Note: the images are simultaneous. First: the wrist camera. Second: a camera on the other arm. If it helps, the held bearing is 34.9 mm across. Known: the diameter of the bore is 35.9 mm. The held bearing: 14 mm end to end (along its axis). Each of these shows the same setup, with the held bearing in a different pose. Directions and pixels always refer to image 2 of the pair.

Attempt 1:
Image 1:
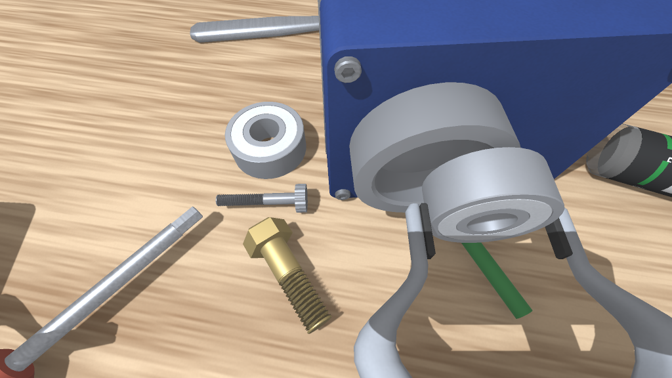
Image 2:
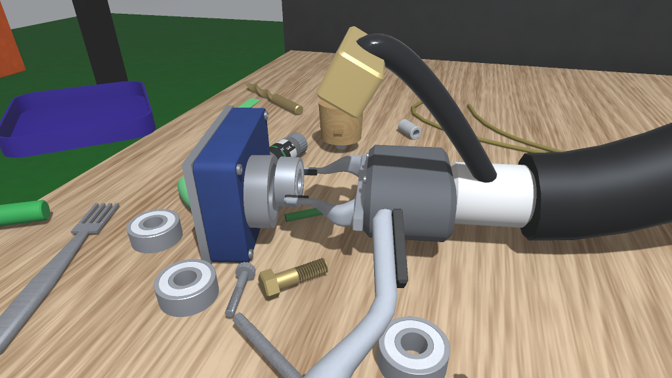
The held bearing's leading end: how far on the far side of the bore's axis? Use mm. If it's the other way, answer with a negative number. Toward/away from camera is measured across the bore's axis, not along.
12.4

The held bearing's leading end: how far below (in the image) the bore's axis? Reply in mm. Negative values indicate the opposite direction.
-7.2
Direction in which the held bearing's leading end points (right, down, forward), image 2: [-0.99, -0.05, 0.10]

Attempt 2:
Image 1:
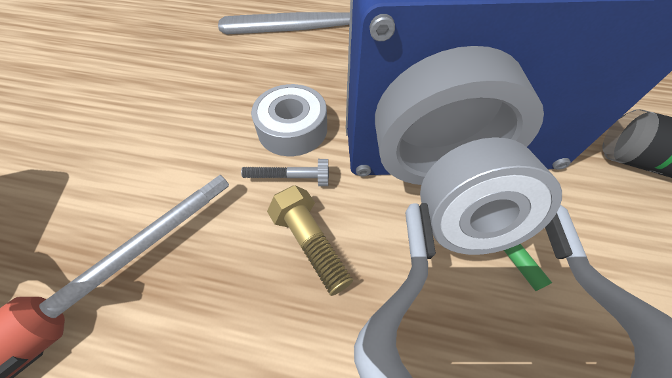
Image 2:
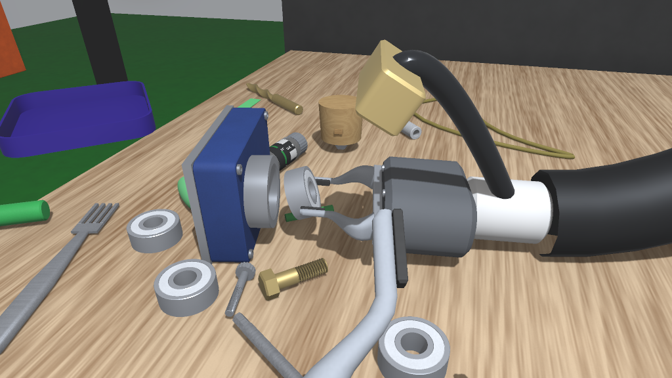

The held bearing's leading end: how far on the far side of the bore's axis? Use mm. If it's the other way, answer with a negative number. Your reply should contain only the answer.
7.3

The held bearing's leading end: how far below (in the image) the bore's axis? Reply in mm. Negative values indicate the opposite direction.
2.1
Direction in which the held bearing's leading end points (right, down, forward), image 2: [-0.95, 0.24, 0.20]
